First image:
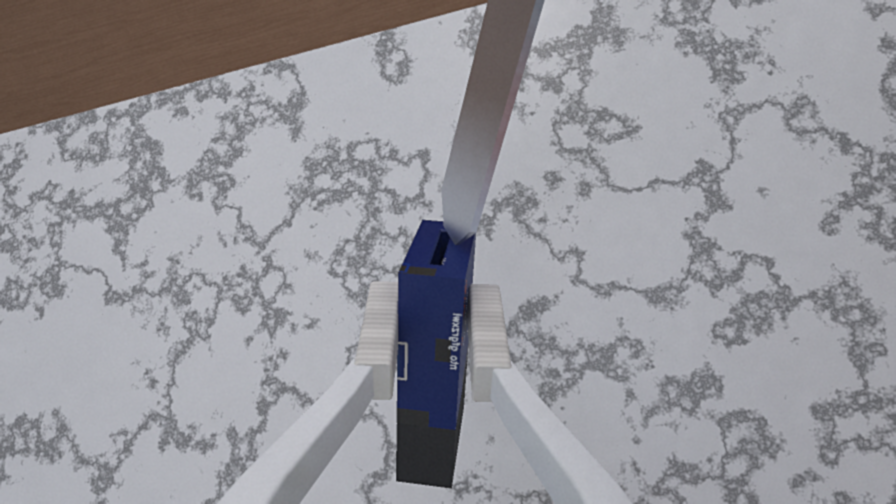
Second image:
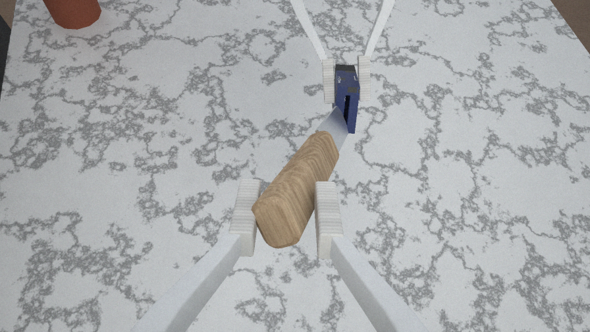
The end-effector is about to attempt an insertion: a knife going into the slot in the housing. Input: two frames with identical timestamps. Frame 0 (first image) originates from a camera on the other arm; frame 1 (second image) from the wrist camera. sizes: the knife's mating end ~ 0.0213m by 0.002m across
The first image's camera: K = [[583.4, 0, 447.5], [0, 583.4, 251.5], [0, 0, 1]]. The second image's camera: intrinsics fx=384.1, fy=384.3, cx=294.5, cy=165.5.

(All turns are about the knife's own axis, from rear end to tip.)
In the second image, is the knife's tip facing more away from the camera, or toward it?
away
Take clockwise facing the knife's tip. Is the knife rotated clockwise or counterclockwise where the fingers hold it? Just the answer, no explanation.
clockwise
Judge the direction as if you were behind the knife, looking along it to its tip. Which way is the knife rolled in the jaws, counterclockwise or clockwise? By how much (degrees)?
27° counterclockwise
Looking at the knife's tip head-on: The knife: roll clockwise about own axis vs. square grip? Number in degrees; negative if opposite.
+27
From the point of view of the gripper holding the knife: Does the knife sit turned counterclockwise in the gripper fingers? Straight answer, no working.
yes
